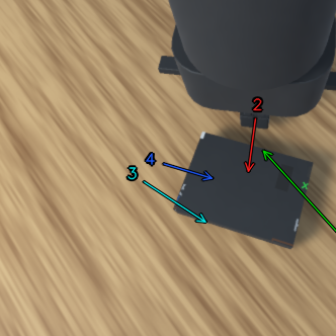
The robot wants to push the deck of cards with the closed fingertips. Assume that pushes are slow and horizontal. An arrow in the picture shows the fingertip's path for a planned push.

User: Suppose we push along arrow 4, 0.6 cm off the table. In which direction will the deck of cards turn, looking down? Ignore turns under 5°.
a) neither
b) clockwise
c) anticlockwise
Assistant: a
